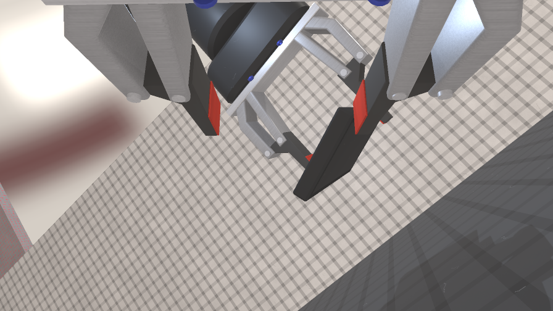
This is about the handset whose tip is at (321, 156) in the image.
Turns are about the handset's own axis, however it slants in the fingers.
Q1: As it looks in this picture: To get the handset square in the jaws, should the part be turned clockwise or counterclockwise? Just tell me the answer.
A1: clockwise
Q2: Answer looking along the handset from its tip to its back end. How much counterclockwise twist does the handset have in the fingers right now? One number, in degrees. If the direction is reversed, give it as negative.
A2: 17
